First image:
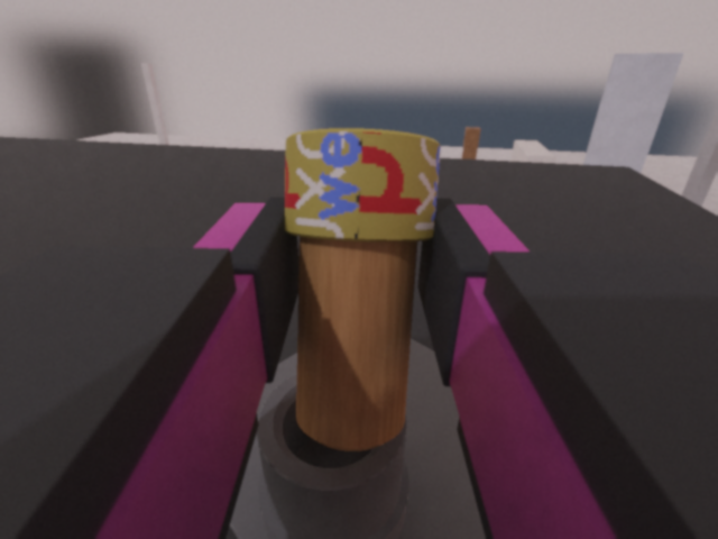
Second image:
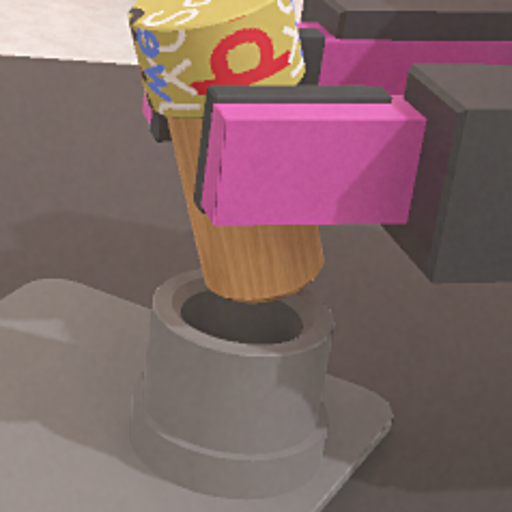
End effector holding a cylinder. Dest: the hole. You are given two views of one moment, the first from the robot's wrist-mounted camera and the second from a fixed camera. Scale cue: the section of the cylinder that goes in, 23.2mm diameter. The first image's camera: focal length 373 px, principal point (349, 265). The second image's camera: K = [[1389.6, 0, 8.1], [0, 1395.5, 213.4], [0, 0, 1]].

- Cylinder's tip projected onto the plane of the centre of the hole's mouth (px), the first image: (350, 435)
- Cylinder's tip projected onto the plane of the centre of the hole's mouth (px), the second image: (262, 296)
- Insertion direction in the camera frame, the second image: [-0.05, 0.91, 0.42]
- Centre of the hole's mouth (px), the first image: (332, 415)
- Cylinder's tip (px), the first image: (350, 421)
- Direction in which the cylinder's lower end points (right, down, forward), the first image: [-0.04, 0.98, 0.17]
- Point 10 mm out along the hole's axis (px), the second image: (249, 261)

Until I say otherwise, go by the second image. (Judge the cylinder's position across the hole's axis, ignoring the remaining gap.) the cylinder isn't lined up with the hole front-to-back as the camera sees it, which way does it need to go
forward, toward the camera
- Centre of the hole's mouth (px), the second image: (242, 308)
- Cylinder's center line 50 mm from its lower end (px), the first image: (360, 185)
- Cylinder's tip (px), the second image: (265, 276)
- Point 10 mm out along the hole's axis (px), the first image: (331, 384)

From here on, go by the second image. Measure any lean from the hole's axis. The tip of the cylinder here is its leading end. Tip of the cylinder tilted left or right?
Right
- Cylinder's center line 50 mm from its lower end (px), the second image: (215, 37)

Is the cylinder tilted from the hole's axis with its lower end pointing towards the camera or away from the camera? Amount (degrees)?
Away, 5°

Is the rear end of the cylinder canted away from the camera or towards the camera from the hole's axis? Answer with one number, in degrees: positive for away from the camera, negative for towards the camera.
-5
